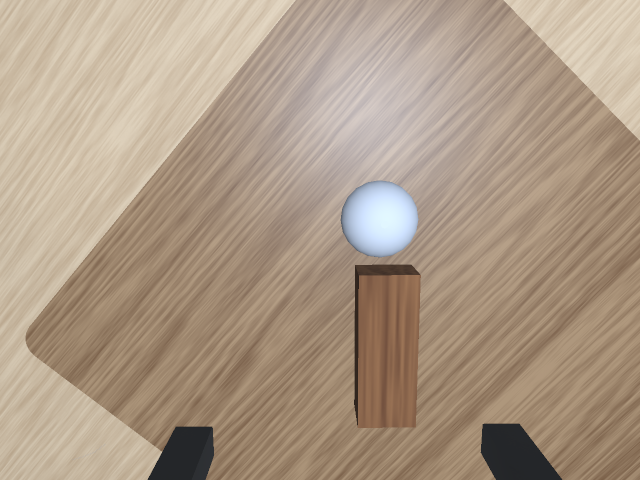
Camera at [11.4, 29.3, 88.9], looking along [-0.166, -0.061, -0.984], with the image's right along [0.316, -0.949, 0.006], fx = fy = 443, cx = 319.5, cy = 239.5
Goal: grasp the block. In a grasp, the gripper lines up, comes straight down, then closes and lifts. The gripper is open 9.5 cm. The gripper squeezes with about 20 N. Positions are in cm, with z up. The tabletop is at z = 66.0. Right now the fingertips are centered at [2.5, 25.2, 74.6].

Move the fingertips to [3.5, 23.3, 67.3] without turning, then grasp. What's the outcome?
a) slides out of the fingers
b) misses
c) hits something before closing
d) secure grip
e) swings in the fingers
d

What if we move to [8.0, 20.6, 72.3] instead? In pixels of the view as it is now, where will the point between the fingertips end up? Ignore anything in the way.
[498, 312]

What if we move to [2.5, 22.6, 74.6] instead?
[415, 457]

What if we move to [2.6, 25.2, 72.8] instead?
[345, 407]

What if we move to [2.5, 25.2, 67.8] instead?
[338, 354]

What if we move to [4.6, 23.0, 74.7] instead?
[425, 405]

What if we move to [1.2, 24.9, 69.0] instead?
[337, 390]

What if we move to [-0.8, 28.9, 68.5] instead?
[248, 396]
